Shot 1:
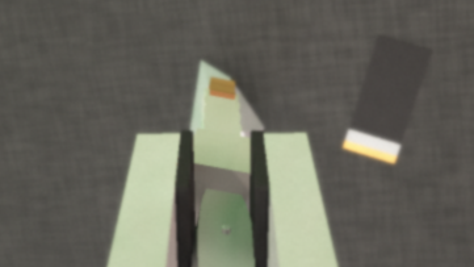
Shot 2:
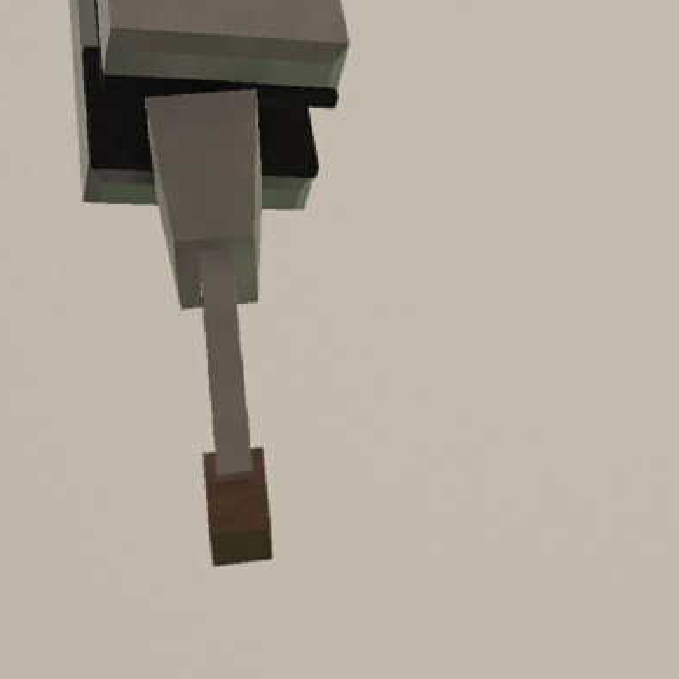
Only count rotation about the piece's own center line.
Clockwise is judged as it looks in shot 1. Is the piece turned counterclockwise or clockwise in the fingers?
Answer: Clockwise

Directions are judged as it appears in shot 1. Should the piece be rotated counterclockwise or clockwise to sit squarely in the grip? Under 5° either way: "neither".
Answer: Counterclockwise

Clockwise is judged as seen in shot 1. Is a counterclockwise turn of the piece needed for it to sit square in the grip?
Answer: Yes

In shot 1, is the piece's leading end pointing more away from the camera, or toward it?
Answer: Away

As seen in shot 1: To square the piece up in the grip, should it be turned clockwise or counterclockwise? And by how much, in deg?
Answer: Counterclockwise, 12°
